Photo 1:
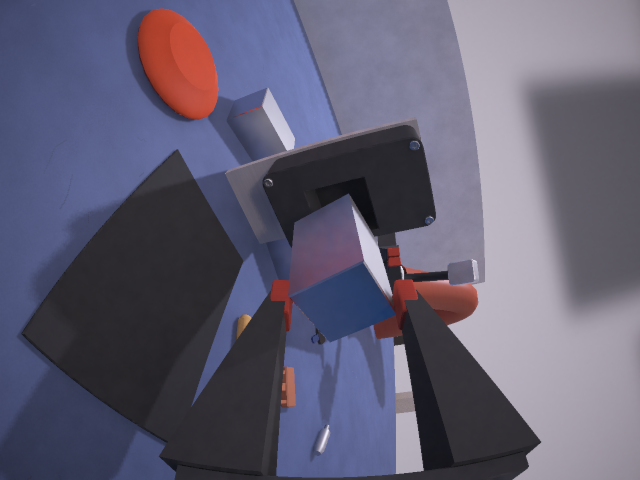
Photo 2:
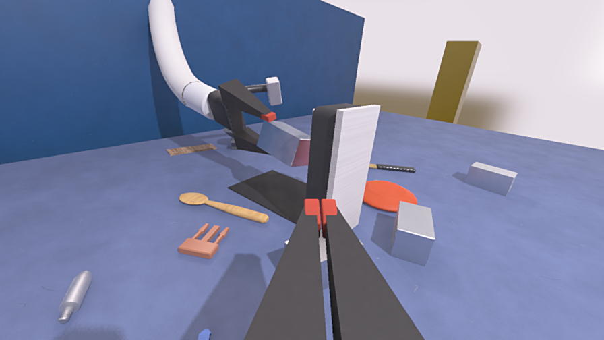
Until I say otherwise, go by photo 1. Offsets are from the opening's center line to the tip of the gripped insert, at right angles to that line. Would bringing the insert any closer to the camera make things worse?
Yes
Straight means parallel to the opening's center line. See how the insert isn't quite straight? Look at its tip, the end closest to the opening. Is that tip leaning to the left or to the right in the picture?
Left
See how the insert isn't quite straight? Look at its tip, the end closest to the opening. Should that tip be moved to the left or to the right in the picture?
Right
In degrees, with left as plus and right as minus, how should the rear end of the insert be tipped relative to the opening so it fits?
+8°
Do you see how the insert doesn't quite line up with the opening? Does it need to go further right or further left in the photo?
It needs to go further right.
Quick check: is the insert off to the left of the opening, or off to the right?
It's off to the left.
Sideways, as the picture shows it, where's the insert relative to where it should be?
Too far left
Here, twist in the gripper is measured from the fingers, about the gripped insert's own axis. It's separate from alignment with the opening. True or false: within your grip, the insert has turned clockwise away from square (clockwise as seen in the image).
False
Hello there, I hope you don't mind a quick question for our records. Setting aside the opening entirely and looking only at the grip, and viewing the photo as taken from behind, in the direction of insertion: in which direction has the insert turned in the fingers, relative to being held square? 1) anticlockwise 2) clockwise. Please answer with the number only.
1
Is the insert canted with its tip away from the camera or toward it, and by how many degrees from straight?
Tip away from the camera, 4°
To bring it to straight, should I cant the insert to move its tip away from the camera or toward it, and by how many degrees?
Tip toward the camera, 4°
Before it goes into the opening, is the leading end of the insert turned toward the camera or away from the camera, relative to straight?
away
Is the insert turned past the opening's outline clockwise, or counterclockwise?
counterclockwise
